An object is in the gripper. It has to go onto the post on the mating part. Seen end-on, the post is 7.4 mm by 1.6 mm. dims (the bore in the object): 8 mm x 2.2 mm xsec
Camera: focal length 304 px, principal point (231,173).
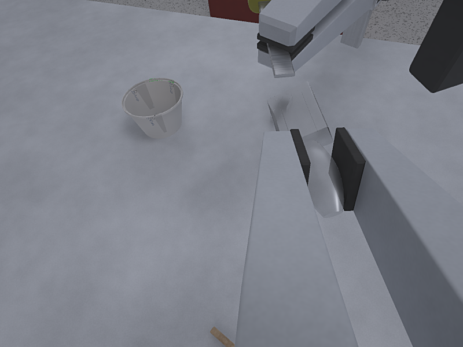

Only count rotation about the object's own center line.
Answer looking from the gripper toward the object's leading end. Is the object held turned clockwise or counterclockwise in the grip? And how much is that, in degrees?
24° counterclockwise
